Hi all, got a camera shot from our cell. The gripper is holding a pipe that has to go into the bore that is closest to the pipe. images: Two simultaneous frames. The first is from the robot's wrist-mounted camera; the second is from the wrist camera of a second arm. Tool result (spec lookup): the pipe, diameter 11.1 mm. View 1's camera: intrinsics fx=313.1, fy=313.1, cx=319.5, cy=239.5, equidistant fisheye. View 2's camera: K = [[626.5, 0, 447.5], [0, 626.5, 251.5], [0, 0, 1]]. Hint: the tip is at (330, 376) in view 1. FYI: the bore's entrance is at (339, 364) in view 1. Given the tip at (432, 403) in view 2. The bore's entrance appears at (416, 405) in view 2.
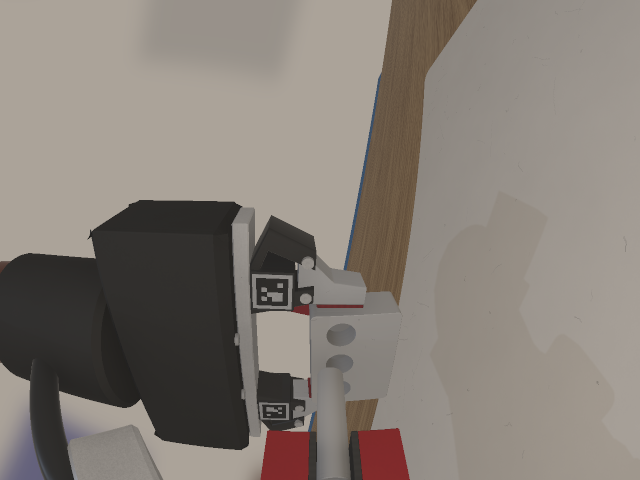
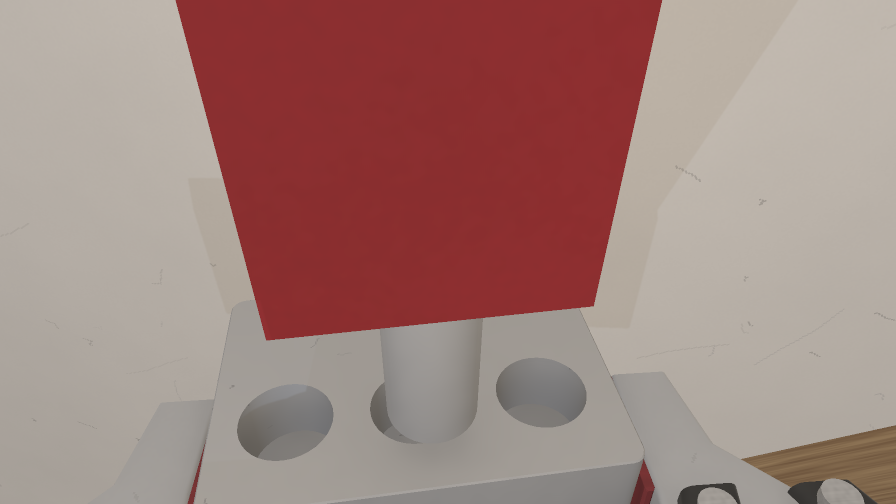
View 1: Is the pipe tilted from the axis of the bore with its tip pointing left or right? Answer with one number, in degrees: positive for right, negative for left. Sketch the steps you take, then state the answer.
Tip at (330, 376)
30 mm back along its center line: (332, 433)
If it were straight, that would be at (337, 432)
The difference has a component of 5.2 px left
At about 2.77 px/mm, that's 5.2 / 2.77 = 1.9 mm
Its rear end leans asin(1.9 / 30) = 4° that way, so its tip points right
Answer: +4

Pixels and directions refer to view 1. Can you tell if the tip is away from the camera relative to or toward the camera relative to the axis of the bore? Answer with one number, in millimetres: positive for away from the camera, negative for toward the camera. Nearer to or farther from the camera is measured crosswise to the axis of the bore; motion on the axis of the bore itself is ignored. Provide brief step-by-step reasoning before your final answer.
View 1: tip at (330, 376), bore at (339, 364)
View 2: tip at (432, 403), bore at (416, 405)
Let g be the gap along the axis, d the offset away from view 1's camera, and s the offset to the right in view 1
s ≈ -4.8 mm
In view 1 it looks 4.5 mm out along the axis: 0.71 g + 0.7 d + 0.02 s = 4.5
In view 2 it looks 1.9 mm across the axis (right is positive): 0.98 d - 0.19 s = 1.9
Solving: g = 5.5 mm, d = 1.0 mm
Answer: +1.0

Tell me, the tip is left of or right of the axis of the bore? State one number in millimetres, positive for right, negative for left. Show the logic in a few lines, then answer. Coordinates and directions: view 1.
Tip at (330, 376), bore at (339, 364)
Gap along the axis ≈ 5.4 mm
Pushed straight in, it lands at (329, 367)
Its miss has a component of 10.8 px left
Scale that way ≈ 2.26 px/mm
Offset = 10.8 / 2.26 = 4.8 mm
Answer: -4.8
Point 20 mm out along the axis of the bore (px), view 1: (345, 398)
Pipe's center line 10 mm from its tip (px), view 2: (431, 349)
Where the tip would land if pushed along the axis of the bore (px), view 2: (432, 431)
